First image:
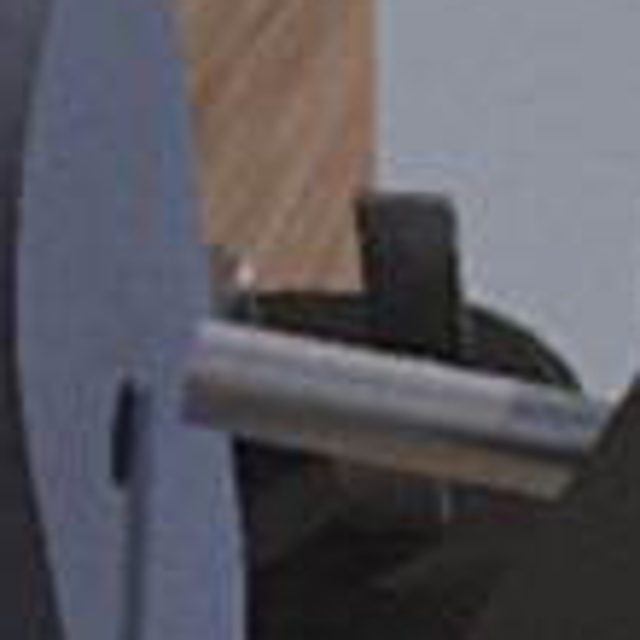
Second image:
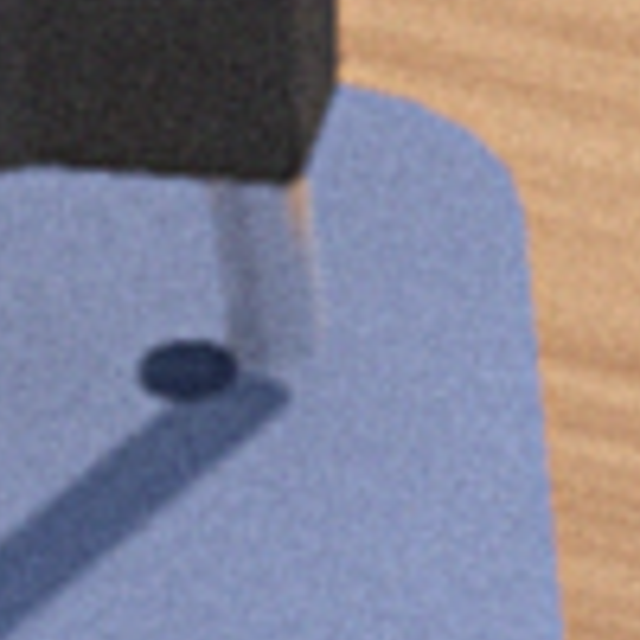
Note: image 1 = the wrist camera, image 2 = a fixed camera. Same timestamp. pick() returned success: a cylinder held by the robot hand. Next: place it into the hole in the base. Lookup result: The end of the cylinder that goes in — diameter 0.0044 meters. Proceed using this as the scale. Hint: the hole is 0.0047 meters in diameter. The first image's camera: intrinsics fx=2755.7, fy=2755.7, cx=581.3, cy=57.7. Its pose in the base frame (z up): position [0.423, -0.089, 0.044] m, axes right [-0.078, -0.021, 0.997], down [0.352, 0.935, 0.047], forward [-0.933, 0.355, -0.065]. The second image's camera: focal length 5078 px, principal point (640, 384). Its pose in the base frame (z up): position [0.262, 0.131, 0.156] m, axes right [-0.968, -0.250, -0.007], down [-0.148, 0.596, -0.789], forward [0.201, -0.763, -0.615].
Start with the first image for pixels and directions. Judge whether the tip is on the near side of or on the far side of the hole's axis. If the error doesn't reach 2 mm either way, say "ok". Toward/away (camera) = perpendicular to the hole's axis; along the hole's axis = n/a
Far side

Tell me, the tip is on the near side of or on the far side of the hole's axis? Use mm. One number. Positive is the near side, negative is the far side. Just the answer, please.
-2.9

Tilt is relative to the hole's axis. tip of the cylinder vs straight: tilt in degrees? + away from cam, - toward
-5°

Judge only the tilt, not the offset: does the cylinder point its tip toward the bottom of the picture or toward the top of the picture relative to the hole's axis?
Up

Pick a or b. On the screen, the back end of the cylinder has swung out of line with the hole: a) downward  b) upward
a
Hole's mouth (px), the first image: (124, 436)
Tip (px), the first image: (193, 372)
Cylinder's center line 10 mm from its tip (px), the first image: (430, 419)
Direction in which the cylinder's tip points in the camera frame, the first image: [-0.98, -0.20, -0.01]
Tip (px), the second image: (275, 332)
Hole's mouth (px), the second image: (187, 370)
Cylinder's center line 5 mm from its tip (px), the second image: (266, 253)
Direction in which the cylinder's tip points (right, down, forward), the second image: [0.03, 0.68, 0.73]
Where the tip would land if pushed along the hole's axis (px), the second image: (278, 369)
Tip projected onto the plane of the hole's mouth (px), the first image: (144, 369)
